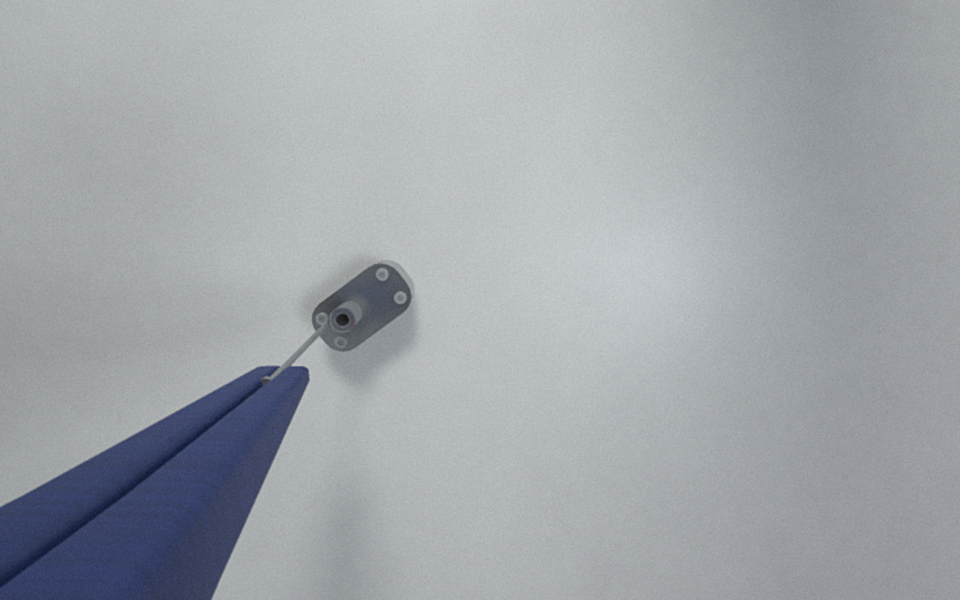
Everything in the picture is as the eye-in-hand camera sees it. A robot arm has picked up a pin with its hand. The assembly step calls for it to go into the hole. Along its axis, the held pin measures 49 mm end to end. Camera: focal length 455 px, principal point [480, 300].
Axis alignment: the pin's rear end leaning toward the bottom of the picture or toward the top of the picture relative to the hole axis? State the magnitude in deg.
7 deg down
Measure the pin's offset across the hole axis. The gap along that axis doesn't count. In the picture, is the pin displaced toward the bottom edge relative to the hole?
Yes
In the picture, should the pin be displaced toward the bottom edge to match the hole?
No
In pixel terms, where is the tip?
[327, 323]
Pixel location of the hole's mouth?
[342, 320]
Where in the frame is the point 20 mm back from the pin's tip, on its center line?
[307, 344]
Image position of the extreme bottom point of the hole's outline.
[342, 326]
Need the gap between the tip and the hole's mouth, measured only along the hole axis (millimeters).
1.1
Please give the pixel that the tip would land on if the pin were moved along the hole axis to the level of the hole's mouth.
[328, 323]
